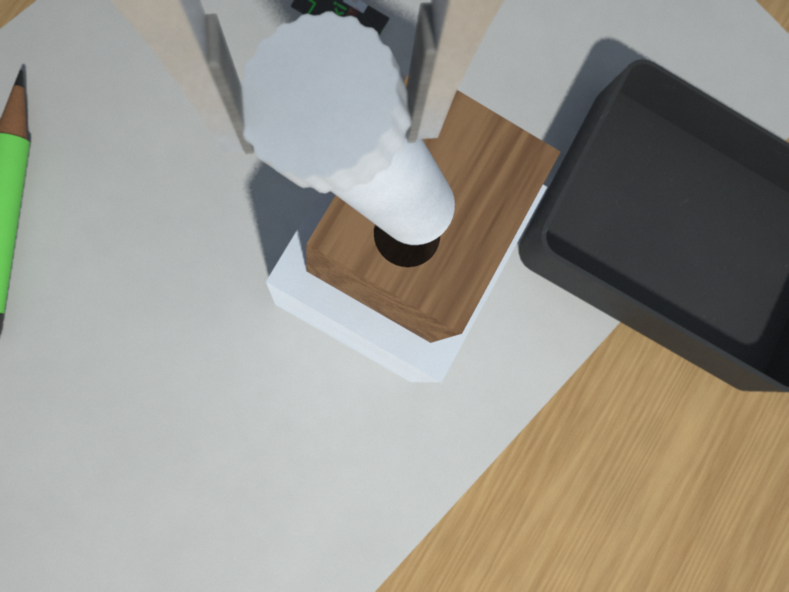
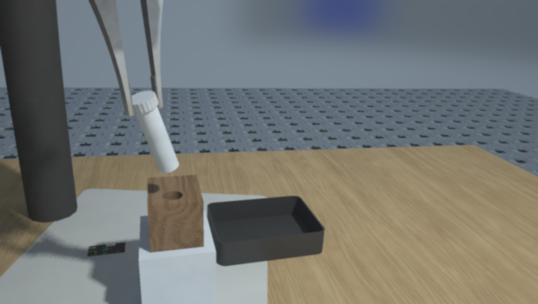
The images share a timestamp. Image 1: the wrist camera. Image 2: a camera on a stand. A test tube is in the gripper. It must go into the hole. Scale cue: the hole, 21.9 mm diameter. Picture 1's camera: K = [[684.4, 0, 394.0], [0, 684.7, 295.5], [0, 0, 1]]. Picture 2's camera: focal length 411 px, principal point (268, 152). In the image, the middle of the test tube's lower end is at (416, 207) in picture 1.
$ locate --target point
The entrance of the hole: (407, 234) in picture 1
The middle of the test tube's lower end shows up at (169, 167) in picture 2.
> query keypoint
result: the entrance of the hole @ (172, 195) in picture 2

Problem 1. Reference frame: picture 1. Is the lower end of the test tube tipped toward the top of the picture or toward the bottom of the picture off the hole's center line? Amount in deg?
Up, 2 degrees
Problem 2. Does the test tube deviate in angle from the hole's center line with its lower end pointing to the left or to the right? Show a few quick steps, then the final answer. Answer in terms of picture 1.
Lower end at (416, 207)
50 mm back along its center line: (371, 156)
If it were straight, that would be at (456, 145)
The difference has a component of 82.8 px to the left
At about 4.88 px/mm, that's 82.8 / 4.88 = 17.0 mm
Its top leans asin(17.0 / 50) = 20° that way, so its lower end points to the right
Answer: Right
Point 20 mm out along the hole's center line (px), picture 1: (417, 219)
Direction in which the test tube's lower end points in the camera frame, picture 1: [0.22, 0.08, 0.97]
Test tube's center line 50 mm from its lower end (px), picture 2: (153, 127)
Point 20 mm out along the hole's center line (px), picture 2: (171, 178)
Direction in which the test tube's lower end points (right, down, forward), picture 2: [0.17, 0.80, 0.58]
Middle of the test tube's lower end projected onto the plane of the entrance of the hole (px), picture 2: (170, 196)
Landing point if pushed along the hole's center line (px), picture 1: (400, 232)
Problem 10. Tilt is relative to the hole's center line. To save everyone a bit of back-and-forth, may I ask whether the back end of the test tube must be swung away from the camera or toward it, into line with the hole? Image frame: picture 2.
Away
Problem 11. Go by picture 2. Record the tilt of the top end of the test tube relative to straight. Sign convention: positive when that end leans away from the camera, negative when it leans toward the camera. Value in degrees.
-13°
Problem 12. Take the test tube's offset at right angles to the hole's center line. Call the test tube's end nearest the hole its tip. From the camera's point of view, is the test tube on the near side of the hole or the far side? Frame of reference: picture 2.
The near side.
